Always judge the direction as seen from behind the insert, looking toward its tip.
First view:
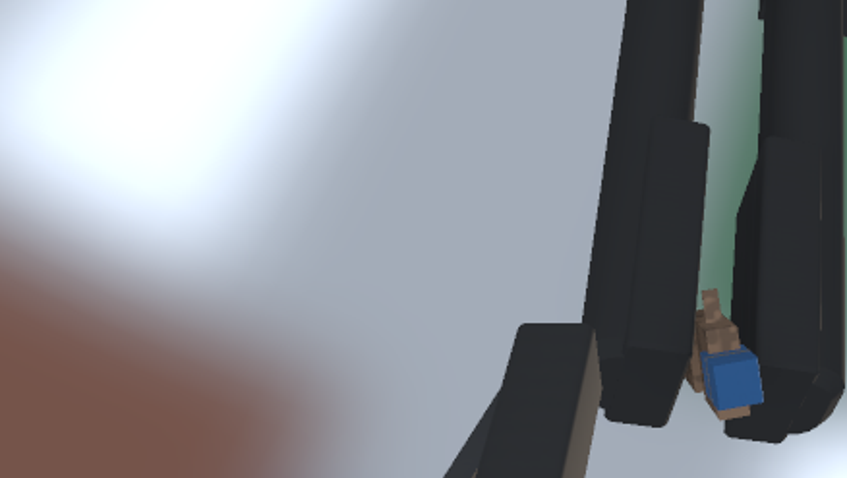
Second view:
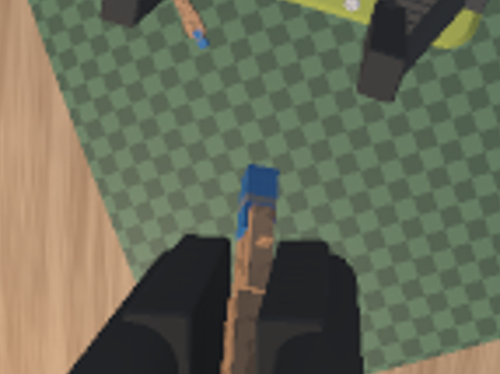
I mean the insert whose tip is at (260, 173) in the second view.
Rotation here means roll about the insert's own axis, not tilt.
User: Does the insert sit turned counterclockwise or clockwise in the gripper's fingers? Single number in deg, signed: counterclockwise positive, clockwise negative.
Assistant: -18

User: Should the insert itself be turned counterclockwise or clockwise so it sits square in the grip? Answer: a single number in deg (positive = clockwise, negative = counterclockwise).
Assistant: -18
